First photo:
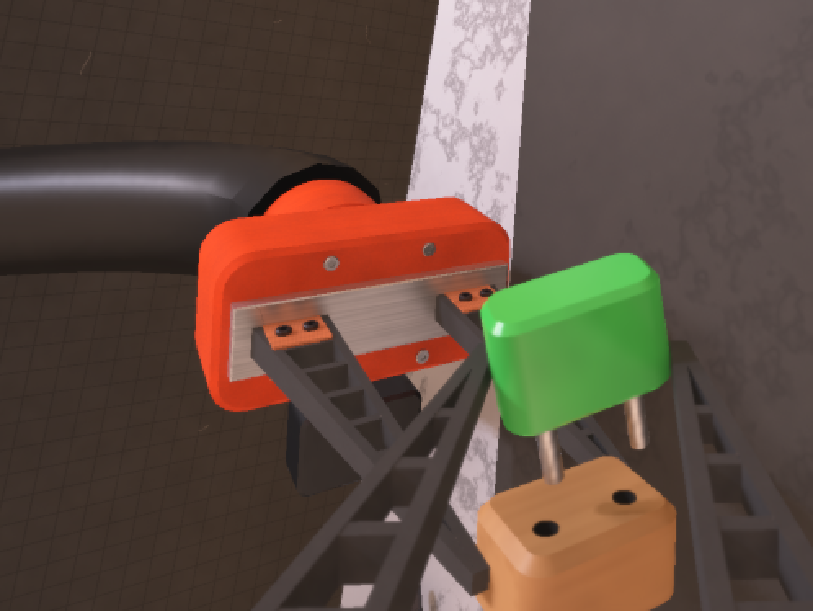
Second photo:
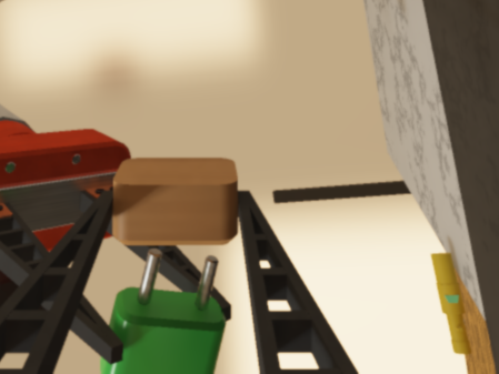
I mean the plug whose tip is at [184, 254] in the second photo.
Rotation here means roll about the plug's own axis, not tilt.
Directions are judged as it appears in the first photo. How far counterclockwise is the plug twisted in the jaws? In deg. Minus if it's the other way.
21

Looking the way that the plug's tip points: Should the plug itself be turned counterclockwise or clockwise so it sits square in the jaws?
clockwise

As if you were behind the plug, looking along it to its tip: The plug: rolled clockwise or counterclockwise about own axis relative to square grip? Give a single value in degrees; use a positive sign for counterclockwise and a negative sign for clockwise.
21

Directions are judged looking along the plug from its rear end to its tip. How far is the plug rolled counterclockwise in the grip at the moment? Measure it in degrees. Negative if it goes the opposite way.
21
